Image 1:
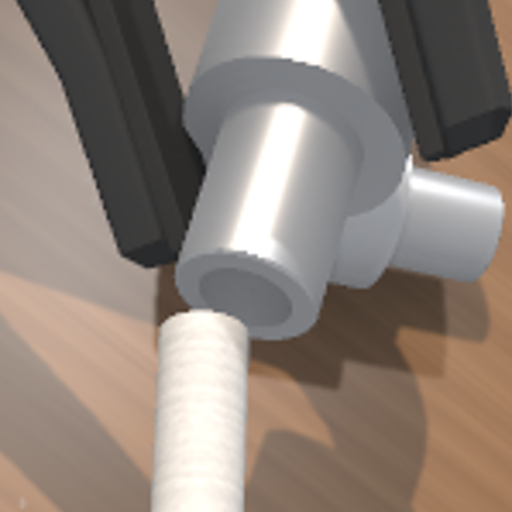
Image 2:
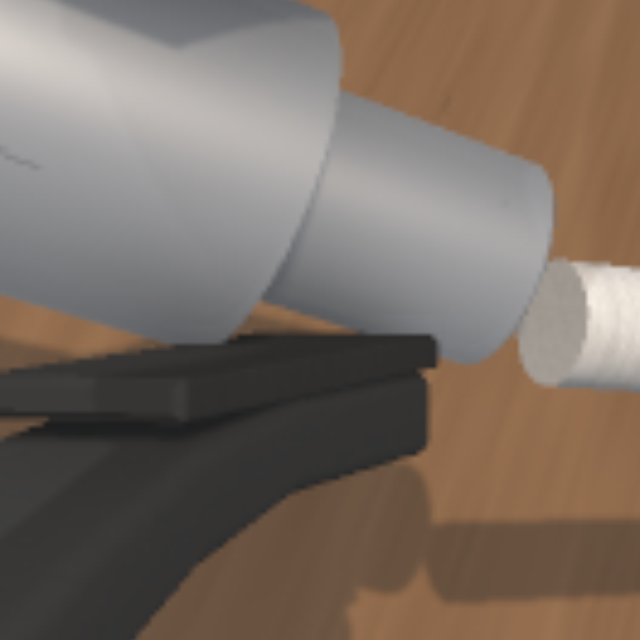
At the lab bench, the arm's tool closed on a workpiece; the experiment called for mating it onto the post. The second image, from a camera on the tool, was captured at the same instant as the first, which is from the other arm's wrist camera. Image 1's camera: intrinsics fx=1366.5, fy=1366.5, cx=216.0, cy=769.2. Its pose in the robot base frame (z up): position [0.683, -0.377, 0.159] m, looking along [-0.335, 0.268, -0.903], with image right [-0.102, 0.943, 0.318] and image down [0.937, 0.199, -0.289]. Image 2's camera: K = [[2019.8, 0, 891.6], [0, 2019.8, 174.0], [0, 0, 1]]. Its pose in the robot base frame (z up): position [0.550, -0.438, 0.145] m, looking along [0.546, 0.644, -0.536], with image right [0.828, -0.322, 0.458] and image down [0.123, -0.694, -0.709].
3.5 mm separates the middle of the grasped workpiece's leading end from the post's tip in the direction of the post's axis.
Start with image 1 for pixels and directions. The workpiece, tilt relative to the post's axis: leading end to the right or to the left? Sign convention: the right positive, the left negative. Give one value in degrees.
-14
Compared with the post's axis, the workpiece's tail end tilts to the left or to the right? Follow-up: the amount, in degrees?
14° right
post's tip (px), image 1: [204, 334]
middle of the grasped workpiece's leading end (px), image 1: [245, 298]
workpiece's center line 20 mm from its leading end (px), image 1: [302, 115]
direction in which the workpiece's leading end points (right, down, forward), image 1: [-0.27, 0.94, -0.21]
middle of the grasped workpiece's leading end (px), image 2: [501, 264]
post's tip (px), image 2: [551, 322]
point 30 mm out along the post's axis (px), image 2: [93, 280]
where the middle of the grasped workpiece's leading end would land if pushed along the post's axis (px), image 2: [547, 269]
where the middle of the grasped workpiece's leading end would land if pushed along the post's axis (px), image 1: [243, 333]
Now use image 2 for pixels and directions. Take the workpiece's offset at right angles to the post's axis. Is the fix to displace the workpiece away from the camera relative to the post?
No
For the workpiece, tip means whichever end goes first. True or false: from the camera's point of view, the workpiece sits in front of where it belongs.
False
